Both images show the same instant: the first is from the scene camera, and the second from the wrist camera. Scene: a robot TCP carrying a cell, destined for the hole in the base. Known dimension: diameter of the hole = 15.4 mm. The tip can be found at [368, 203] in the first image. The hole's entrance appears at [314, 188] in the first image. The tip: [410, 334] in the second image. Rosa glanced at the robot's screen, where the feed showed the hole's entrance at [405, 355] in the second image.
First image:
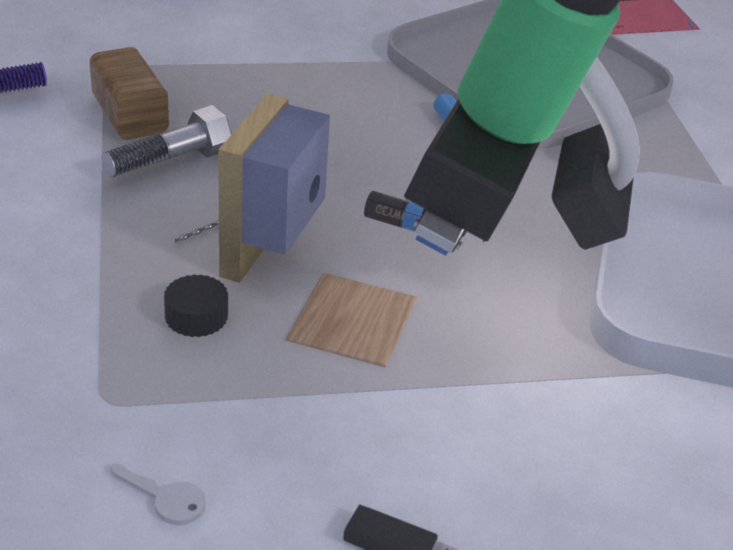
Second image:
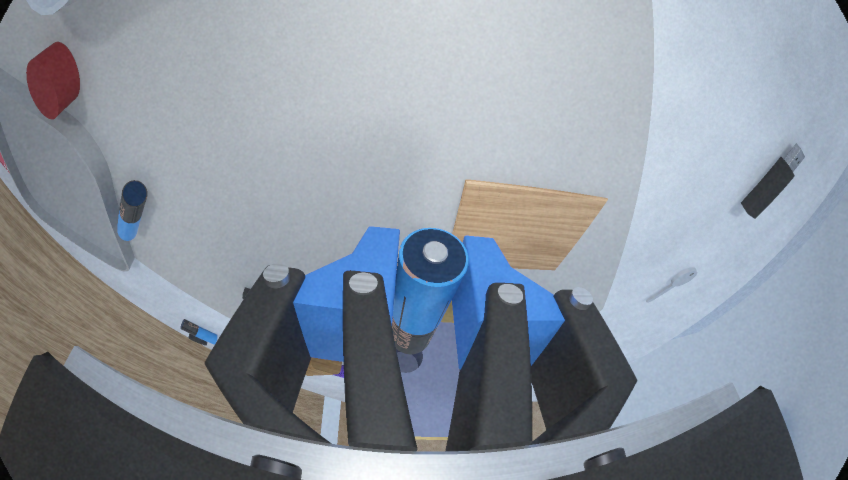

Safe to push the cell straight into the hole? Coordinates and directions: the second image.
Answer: Yes. It's lined up and straight, so push it straight in.
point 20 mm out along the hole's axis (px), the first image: [350, 198]
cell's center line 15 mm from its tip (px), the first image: [395, 211]
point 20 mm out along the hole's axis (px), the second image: [408, 343]
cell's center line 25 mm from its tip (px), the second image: [419, 305]
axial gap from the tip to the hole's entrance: 30 mm
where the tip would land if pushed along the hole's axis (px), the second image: [404, 355]
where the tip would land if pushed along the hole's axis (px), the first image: [314, 188]
